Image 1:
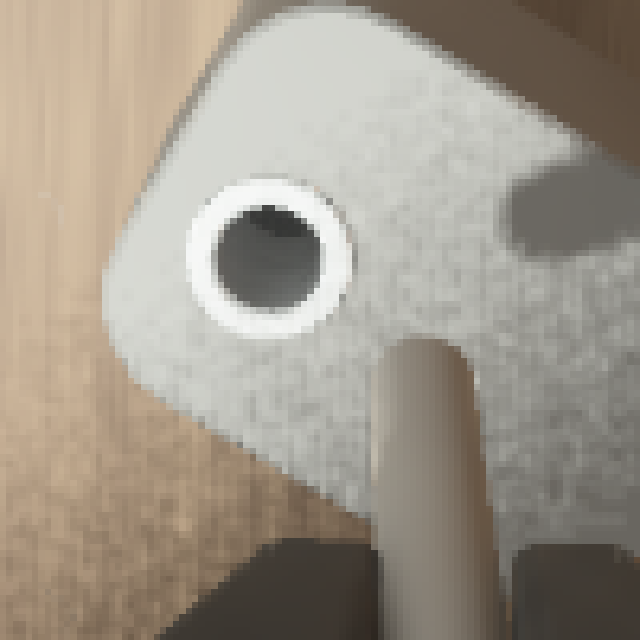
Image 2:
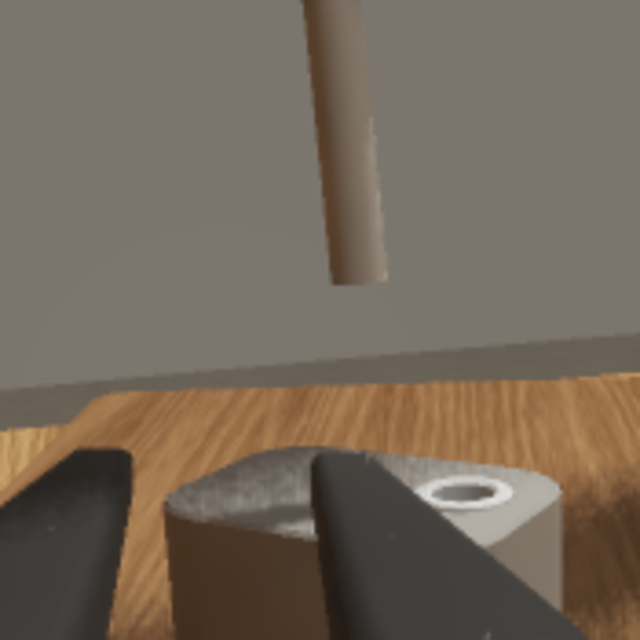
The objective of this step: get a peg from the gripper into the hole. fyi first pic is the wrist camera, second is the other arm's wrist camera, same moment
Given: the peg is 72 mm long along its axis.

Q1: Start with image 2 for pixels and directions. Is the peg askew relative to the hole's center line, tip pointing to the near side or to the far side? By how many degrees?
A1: near side, 1°
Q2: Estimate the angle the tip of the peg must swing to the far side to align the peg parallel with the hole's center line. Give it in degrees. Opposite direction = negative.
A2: 1
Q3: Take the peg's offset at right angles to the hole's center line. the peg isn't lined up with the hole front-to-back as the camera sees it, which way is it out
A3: back, away from the camera
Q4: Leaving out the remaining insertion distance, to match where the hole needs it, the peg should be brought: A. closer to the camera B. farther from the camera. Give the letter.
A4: A
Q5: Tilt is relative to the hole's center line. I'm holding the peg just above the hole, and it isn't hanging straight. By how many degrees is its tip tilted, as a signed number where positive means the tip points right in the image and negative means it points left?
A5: 2°
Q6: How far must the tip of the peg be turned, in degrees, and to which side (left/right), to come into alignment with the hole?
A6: 2 degrees, left
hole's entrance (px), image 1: (269, 260)
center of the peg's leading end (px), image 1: (422, 385)
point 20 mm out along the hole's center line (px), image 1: (254, 318)
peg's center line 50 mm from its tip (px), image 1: (441, 621)
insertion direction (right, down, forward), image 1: [0.01, -0.34, 0.94]
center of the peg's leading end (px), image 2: (359, 280)
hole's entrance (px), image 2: (463, 490)
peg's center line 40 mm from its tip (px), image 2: (333, 18)
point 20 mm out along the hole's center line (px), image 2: (459, 366)
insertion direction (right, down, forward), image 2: [0.07, 0.96, 0.26]
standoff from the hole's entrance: 33.6 mm
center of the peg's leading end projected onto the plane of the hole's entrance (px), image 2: (369, 491)
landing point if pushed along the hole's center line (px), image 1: (427, 279)
